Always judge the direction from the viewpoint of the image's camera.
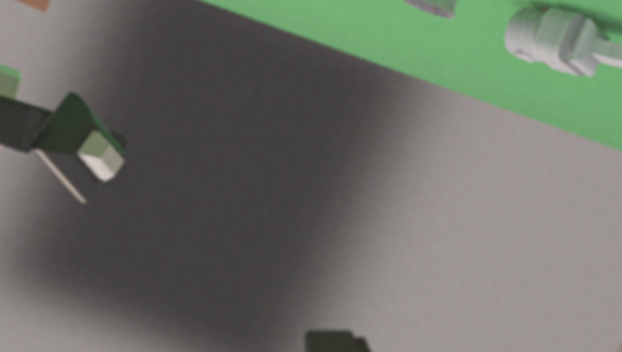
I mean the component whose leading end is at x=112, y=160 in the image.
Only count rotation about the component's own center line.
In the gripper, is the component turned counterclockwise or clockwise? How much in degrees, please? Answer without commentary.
clockwise, 26°
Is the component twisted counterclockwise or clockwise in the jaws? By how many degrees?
clockwise, 26°
